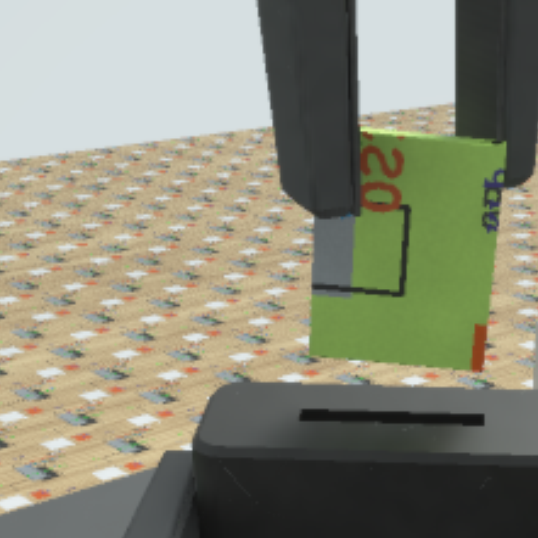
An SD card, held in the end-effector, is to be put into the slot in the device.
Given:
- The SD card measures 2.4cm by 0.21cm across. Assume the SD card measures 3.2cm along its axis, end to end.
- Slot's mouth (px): (392, 417)
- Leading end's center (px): (396, 361)
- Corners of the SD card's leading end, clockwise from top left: (310, 350), (483, 366), (482, 372), (309, 356)
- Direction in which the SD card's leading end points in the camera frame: [-0.09, 0.85, 0.51]
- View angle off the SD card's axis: 64°
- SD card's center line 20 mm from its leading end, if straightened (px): (396, 222)
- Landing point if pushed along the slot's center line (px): (396, 401)

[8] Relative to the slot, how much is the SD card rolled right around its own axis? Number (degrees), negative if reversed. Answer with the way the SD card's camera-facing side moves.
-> 0

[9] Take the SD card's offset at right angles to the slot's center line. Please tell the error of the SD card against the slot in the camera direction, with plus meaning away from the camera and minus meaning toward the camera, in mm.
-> +5.0 mm

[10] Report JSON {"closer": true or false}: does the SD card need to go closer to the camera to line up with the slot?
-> {"closer": true}

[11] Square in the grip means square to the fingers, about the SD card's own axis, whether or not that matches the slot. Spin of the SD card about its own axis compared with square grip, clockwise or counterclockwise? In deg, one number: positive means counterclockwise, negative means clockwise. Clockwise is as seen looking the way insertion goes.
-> -32

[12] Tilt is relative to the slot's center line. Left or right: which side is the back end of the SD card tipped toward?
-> Right

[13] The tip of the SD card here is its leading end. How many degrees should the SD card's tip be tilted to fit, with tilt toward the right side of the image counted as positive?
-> 4°
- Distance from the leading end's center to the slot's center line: 5.0 mm
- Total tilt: 4°
